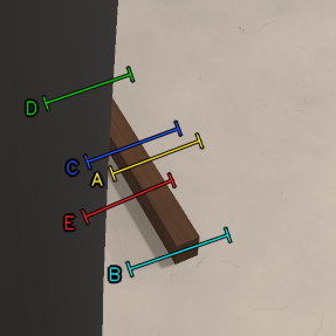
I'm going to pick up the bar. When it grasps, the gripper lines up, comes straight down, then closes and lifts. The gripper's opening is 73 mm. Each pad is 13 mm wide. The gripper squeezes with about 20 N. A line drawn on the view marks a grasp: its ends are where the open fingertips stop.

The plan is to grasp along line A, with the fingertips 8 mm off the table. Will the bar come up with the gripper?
Yes
